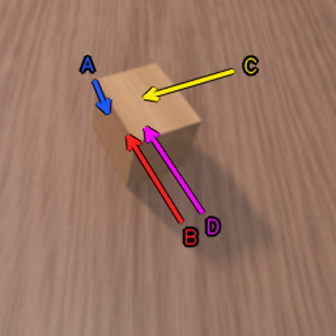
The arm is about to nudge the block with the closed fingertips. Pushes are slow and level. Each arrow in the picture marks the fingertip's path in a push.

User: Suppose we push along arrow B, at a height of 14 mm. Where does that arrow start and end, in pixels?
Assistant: From [181, 221] to [128, 137]

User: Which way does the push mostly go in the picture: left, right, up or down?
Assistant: up

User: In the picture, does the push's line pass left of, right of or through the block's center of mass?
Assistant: Left of it

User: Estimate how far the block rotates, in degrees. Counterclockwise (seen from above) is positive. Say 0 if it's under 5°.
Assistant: -20
